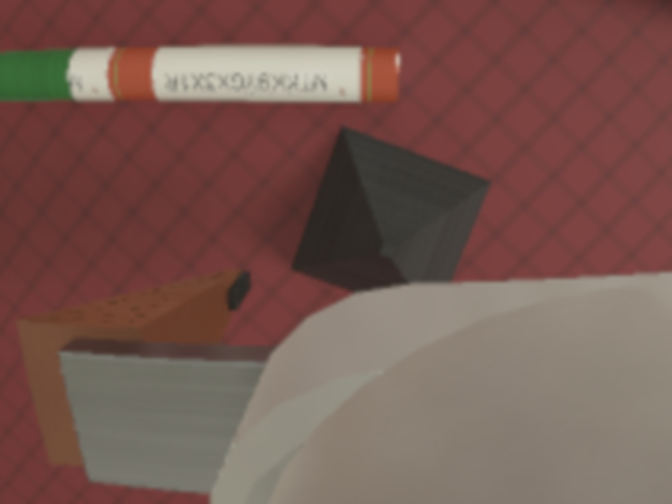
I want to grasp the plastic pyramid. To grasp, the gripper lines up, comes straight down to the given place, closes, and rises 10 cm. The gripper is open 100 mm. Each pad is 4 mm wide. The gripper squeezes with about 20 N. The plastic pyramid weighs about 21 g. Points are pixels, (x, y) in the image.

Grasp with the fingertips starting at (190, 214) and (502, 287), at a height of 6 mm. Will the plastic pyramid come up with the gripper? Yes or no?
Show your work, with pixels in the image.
Way in: clear.
The fingers overlap it by 14 mm from their tips.
They meet a corner or a slope.
That's too steep for friction to hold.
Answer: No
